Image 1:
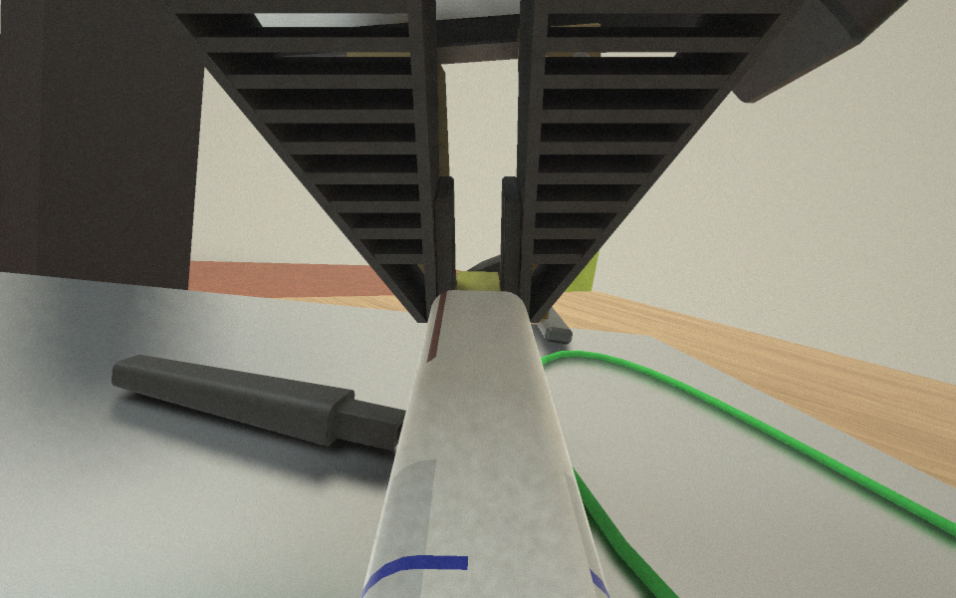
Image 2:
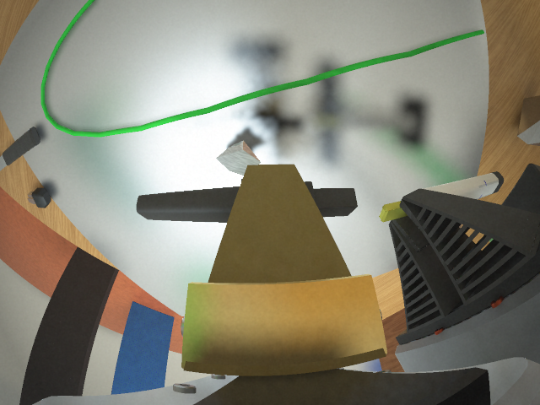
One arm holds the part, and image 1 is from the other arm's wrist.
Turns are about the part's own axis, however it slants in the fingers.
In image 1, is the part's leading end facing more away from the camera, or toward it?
toward
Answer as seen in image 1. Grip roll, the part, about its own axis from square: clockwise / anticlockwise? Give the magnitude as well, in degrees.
18° anticlockwise
